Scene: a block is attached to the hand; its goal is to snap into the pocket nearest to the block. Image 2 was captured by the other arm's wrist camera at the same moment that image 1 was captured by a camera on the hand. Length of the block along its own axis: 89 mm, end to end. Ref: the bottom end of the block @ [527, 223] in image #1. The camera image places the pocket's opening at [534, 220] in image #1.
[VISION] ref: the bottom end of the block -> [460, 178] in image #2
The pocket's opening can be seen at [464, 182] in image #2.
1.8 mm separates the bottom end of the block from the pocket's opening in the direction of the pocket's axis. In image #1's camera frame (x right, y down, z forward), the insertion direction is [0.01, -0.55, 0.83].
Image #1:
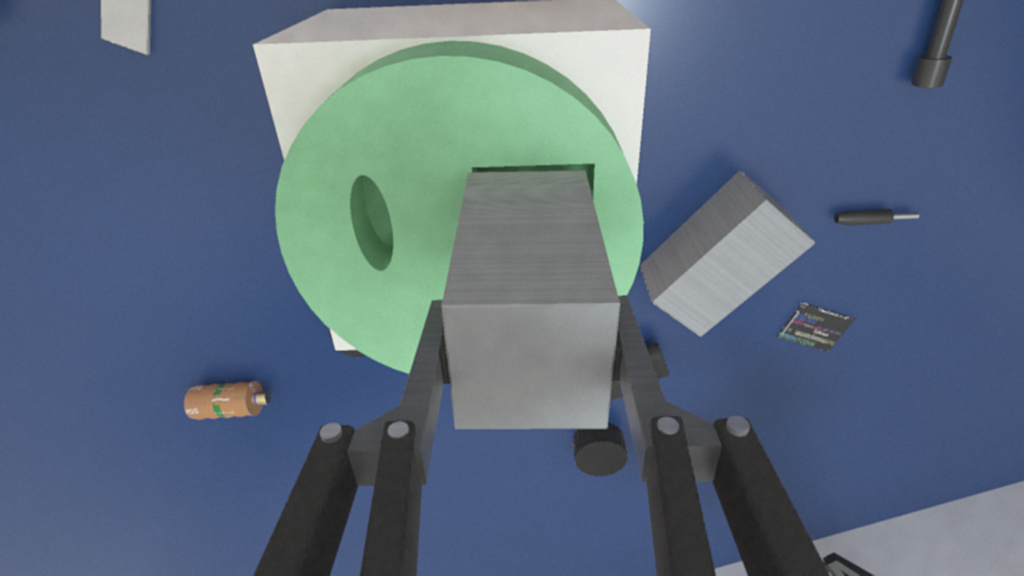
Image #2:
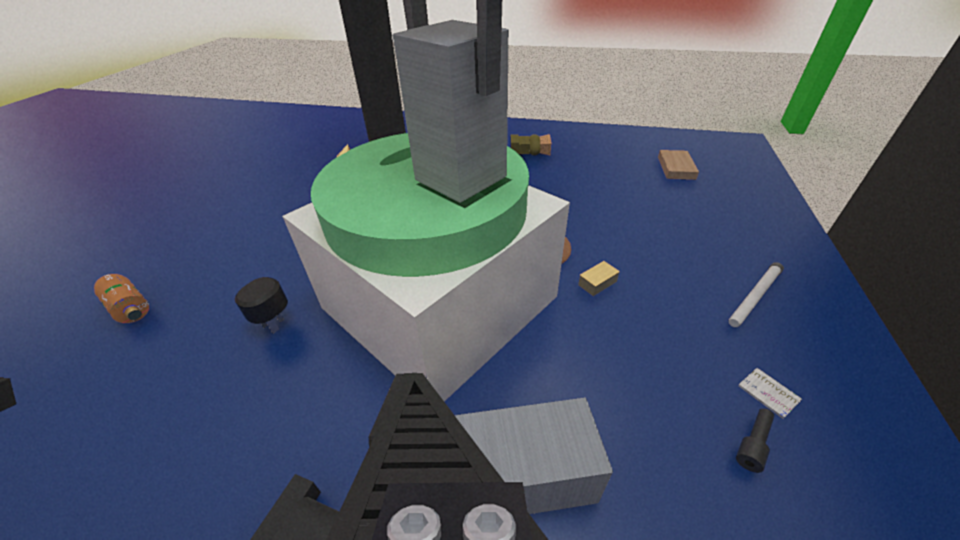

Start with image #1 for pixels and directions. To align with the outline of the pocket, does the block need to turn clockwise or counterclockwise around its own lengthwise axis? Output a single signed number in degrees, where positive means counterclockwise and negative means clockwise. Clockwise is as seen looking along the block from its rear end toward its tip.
0.9
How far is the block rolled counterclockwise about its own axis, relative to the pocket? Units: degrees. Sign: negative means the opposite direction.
-0.9
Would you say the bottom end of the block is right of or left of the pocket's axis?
Left
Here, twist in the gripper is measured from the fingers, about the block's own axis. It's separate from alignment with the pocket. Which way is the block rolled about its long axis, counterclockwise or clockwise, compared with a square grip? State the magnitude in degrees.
0.9° clockwise
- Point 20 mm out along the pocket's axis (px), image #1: [535, 244]
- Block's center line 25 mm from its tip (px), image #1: [527, 254]
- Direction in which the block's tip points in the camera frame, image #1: [0.01, -0.55, 0.83]
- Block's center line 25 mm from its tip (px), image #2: [458, 143]
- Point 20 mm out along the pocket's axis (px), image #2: [462, 154]
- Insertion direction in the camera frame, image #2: [0.03, 0.75, 0.66]
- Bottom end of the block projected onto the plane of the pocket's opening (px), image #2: [461, 180]
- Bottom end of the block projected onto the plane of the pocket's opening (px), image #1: [526, 221]
